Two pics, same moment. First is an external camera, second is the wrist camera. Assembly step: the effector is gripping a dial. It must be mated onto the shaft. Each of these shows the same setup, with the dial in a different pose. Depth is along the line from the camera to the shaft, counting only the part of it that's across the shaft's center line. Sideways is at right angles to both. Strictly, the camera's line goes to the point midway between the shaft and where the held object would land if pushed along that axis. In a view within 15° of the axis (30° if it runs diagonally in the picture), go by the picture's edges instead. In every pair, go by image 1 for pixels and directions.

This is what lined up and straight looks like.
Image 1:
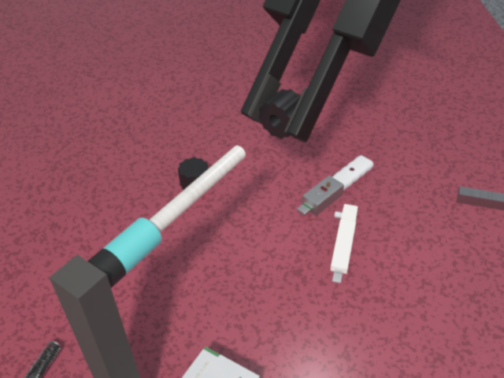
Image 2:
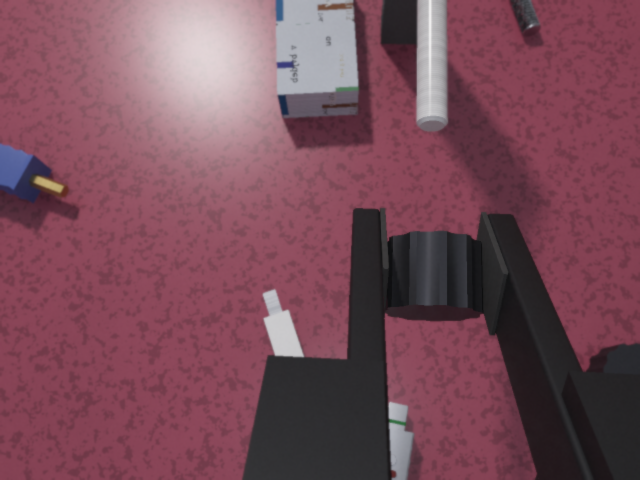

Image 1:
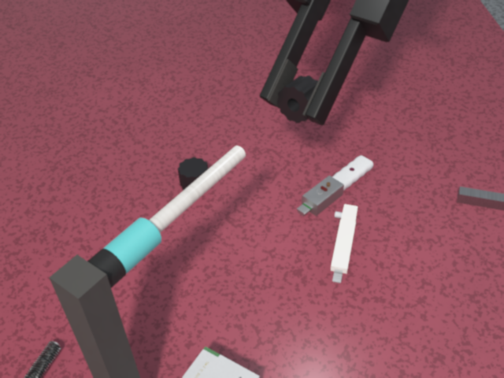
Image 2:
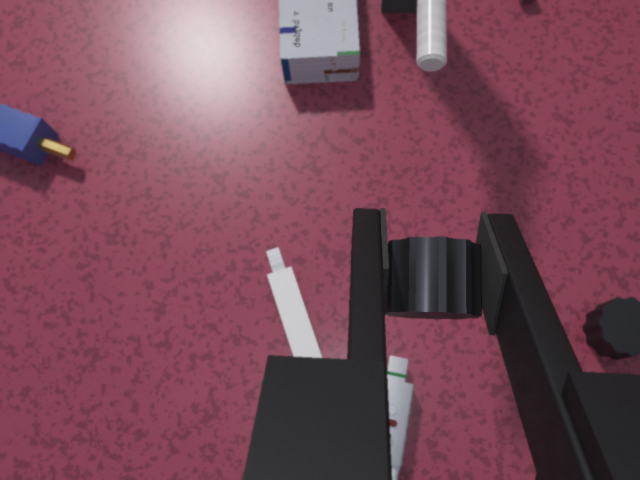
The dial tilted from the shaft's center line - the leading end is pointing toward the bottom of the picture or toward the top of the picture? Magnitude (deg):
3 deg up
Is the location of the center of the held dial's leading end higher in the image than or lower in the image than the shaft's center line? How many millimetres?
0 mm
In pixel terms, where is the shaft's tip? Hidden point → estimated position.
(240, 151)

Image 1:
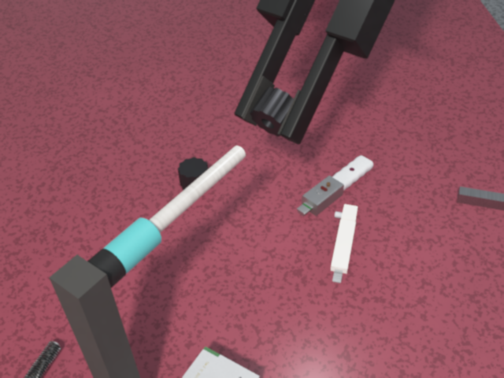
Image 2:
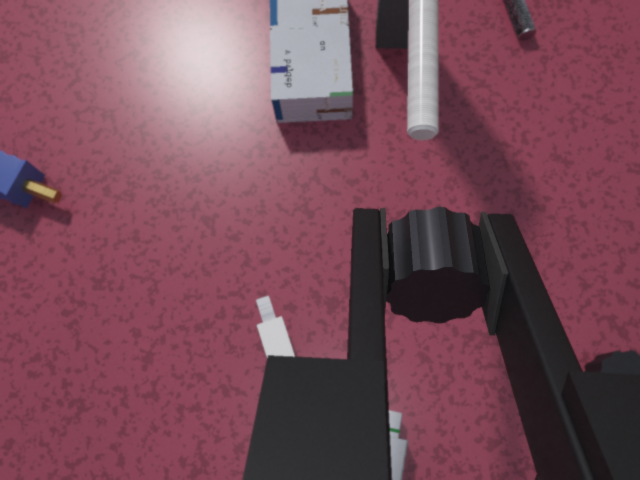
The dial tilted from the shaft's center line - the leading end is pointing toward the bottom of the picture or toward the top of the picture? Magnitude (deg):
14 deg down
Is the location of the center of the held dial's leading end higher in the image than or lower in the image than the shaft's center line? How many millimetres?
2 mm higher
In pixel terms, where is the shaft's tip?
(240, 151)

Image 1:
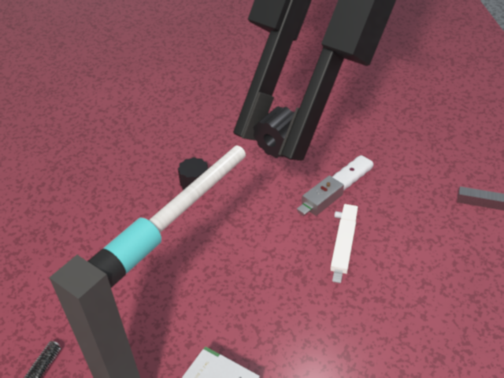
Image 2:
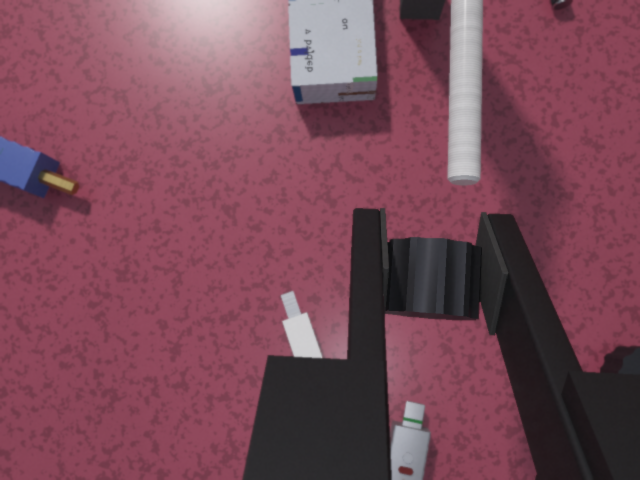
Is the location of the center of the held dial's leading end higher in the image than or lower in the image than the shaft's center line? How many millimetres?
5 mm lower
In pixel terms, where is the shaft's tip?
(240, 151)

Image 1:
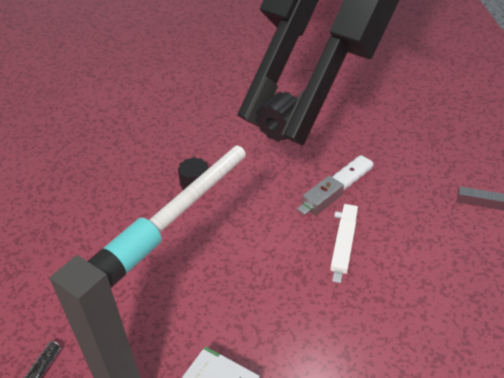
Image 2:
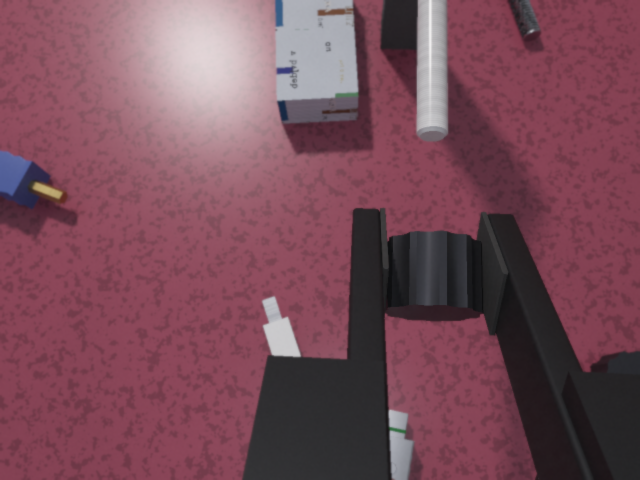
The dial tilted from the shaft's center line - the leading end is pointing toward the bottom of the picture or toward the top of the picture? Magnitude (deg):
0 deg
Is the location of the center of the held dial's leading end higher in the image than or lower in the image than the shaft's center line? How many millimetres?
0 mm
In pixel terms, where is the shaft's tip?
(240, 151)
